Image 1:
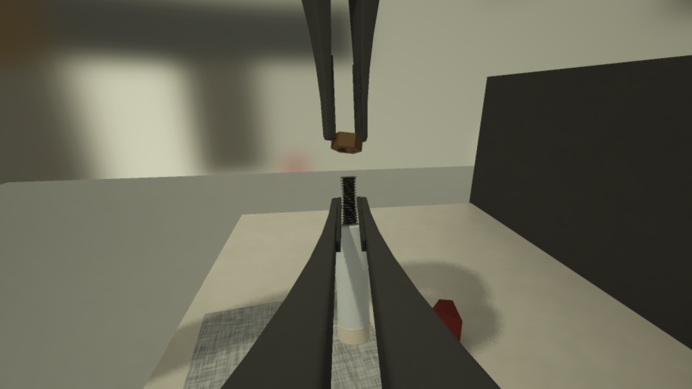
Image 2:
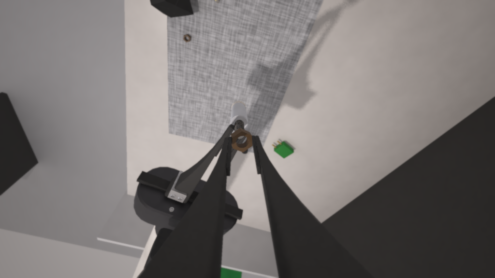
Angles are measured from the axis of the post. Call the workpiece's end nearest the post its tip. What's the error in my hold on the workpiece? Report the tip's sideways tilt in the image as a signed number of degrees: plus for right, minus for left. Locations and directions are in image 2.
-9°
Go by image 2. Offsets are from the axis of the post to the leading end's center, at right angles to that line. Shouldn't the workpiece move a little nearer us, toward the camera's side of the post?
No
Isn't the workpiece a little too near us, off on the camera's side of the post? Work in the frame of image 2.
Yes
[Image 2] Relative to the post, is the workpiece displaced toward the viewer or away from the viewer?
Toward the viewer
